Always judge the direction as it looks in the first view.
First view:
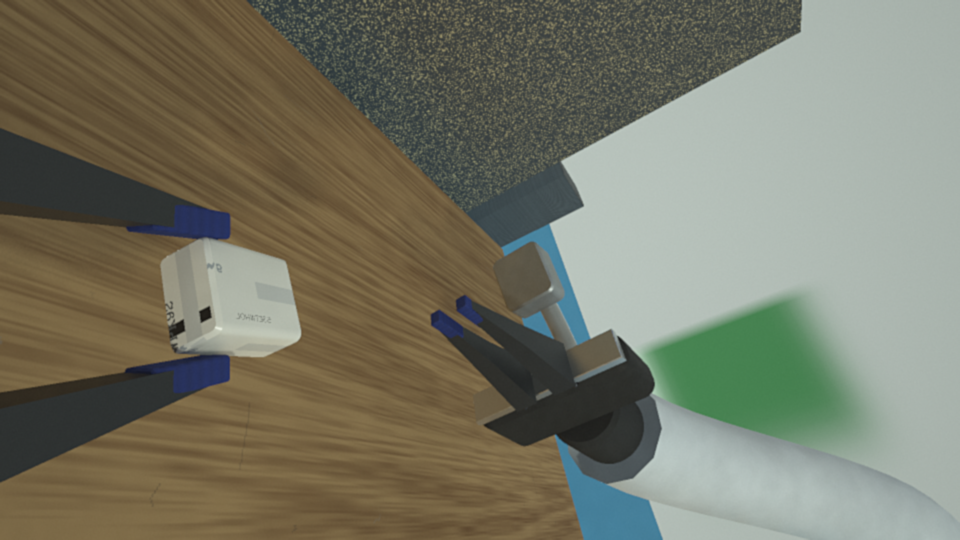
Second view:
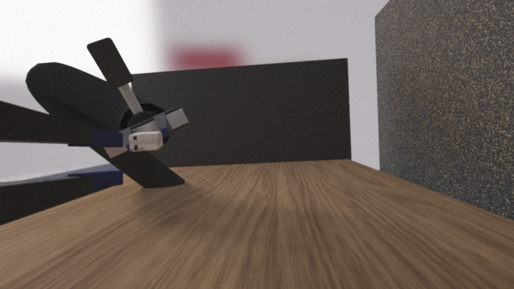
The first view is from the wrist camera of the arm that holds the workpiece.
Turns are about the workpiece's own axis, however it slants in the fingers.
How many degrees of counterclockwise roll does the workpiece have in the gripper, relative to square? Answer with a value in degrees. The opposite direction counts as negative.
+23

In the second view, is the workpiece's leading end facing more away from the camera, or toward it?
toward
